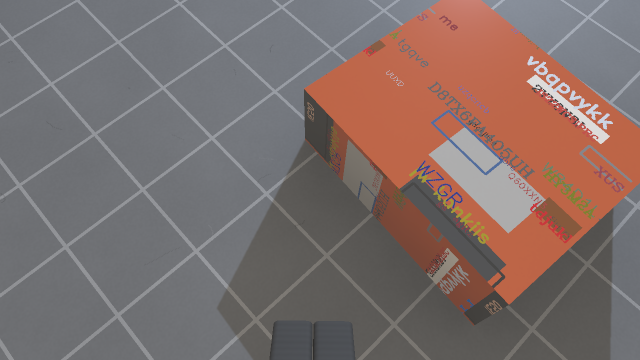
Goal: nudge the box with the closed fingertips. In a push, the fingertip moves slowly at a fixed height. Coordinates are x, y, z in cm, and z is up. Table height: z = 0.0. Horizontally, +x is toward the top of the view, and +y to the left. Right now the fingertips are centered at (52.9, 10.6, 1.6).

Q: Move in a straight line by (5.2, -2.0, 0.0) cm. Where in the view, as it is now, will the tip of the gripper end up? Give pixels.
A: (386, 138)

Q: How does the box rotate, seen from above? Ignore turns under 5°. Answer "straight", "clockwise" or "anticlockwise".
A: clockwise
